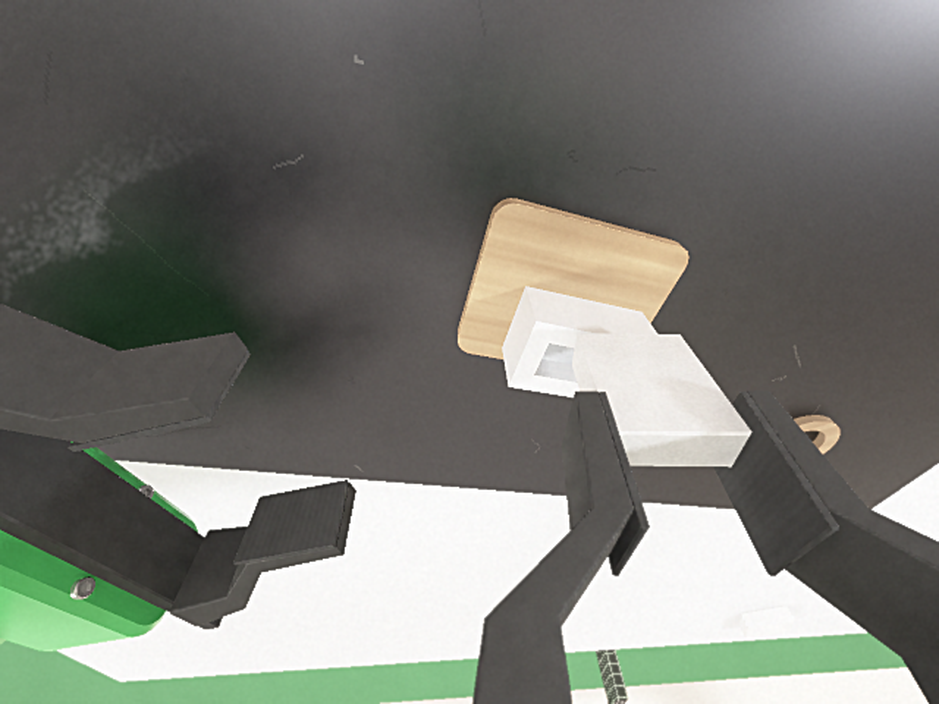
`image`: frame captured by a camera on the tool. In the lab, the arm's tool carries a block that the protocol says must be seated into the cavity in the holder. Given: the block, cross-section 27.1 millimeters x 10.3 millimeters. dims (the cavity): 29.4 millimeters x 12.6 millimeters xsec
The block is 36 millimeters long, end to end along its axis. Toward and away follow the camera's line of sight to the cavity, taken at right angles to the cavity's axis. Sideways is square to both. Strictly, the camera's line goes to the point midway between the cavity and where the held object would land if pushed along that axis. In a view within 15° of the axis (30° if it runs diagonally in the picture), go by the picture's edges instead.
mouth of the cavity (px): (585, 367)
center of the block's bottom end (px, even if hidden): (623, 348)
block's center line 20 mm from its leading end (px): (648, 397)
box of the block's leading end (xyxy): [573, 334, 676, 362]
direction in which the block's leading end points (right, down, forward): [0.01, -0.59, 0.81]
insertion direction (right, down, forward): [-0.05, -0.62, 0.78]
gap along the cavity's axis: 7.2 mm
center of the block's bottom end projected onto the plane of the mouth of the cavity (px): (615, 333)
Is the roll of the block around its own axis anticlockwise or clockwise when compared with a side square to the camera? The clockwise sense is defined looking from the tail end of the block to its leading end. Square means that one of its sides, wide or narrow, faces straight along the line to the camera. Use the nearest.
clockwise
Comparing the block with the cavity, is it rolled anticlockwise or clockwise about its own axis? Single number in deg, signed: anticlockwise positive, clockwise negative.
15
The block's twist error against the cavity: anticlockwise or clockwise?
The twist error is anticlockwise.
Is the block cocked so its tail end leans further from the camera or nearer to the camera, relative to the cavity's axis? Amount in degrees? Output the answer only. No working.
4° nearer
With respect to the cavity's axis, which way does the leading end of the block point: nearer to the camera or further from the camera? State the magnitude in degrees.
4° further
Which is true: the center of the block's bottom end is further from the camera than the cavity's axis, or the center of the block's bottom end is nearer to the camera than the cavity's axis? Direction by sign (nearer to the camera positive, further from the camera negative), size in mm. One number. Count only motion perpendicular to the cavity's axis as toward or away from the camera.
7.8
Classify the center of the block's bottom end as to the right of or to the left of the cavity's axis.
right
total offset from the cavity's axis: 14.1 mm
